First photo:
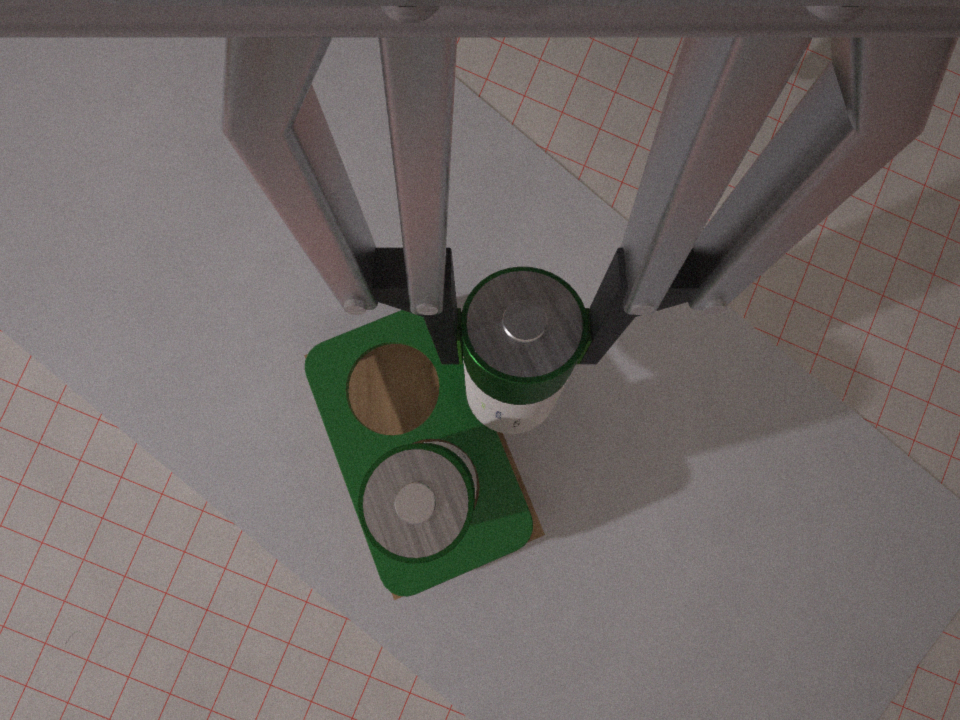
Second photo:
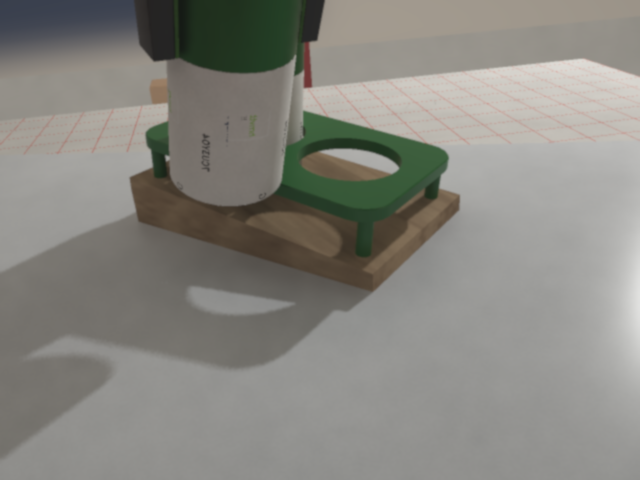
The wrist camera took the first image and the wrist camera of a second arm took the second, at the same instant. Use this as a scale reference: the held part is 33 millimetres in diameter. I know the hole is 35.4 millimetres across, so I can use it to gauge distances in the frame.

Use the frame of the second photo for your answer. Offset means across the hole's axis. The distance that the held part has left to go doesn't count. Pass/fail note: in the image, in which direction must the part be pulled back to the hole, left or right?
Right
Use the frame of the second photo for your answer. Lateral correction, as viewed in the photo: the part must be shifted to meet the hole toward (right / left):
Right
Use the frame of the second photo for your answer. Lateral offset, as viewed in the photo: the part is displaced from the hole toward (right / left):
Left
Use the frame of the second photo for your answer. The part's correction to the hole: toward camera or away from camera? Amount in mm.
Away from camera, 22.0 mm.
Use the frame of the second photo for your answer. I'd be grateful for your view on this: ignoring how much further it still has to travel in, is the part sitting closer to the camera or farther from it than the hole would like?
closer
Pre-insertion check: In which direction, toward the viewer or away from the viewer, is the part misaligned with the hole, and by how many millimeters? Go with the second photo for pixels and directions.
Toward the viewer, 22.0 mm
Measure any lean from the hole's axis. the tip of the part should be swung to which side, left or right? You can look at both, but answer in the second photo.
right
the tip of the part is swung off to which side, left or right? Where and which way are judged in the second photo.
left
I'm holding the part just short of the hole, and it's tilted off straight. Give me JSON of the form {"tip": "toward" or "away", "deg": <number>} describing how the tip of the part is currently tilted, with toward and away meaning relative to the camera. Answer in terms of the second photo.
{"tip": "away", "deg": 10}
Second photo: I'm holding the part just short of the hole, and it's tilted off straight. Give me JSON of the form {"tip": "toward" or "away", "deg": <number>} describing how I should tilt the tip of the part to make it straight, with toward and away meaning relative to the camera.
{"tip": "toward", "deg": 10}
